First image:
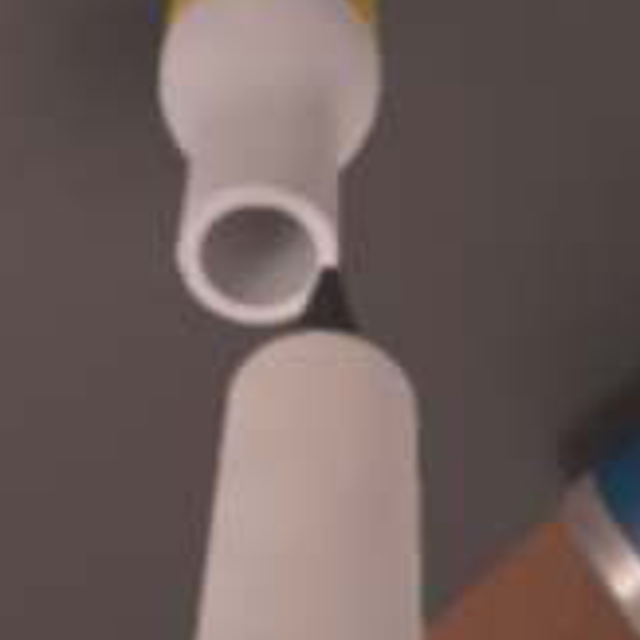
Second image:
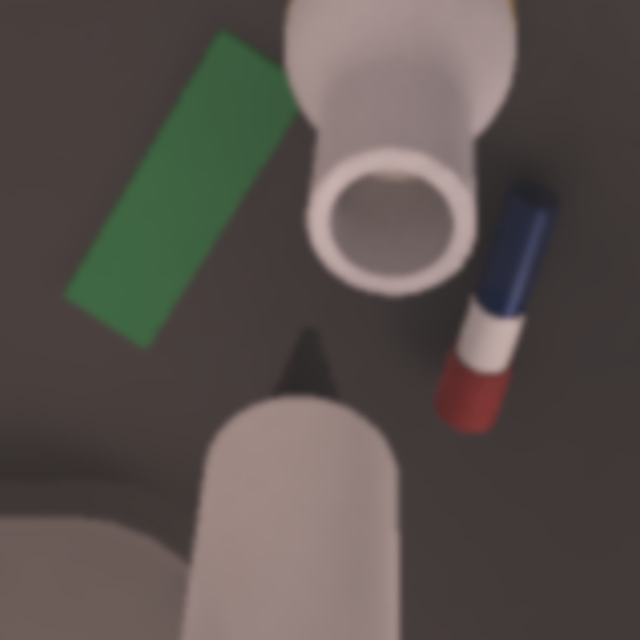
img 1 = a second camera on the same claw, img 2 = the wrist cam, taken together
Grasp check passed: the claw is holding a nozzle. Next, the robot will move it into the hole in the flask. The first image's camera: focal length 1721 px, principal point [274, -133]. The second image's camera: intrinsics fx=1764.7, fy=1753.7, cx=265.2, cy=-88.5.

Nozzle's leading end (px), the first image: [328, 273]
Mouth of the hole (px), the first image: [258, 256]
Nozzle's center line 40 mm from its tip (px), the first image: [313, 564]
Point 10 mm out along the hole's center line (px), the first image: [254, 309]
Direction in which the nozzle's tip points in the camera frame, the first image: [0.06, -0.35, 0.94]
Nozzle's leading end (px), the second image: [309, 335]
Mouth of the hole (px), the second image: [391, 224]
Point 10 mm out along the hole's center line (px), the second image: [388, 278]
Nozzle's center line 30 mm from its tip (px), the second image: [296, 546]
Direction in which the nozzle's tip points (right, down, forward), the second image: [0.06, -0.35, 0.94]
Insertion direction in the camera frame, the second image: [0.09, -0.36, 0.93]
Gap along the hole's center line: 1.2 cm
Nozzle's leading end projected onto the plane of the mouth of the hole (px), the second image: [317, 268]
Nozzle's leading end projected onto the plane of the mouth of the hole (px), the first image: [328, 210]
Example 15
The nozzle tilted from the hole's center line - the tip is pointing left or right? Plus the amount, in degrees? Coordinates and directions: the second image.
Left, 2°
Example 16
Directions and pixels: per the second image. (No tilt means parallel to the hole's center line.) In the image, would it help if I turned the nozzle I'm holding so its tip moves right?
Yes
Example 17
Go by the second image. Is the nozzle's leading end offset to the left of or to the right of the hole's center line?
Left
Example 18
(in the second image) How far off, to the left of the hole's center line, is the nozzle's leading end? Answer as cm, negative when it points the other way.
0.7
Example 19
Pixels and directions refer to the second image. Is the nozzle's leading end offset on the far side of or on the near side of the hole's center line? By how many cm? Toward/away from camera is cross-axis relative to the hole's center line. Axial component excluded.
Far side, 0.6 cm
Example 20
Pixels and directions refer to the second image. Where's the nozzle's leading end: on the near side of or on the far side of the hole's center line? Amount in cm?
Far side, 0.6 cm
